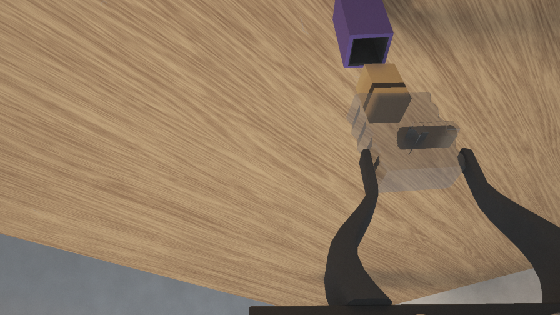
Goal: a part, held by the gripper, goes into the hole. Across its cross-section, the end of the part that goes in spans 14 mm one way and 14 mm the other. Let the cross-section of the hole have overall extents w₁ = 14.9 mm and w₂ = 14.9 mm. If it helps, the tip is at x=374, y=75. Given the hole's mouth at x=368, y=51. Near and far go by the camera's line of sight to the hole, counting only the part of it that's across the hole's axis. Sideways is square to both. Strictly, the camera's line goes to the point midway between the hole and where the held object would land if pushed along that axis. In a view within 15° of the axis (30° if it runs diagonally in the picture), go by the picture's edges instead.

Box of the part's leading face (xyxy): [356, 63, 393, 86]
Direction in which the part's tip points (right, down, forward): [-0.16, -0.79, 0.59]
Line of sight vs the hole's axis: 44°
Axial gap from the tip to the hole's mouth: 15.0 mm
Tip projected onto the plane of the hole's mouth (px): x=367, y=52
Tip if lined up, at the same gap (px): x=374, y=74
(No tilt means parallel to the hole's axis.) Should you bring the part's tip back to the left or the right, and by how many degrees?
The right, 5°
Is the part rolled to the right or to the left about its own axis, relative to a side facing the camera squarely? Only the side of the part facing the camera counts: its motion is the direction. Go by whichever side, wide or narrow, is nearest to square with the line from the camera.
Right
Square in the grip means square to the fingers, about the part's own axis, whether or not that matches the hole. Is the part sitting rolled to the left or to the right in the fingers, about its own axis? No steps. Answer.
Right
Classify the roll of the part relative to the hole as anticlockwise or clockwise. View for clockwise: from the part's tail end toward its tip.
Clockwise
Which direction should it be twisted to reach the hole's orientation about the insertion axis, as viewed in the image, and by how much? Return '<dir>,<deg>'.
counterclockwise,7
